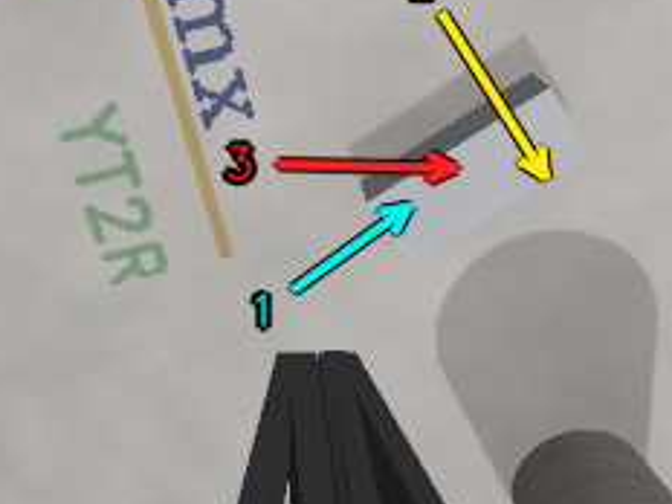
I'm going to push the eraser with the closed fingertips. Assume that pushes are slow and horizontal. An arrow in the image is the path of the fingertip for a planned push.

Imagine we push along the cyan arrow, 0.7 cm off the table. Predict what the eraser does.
It slides along with almost no turn.
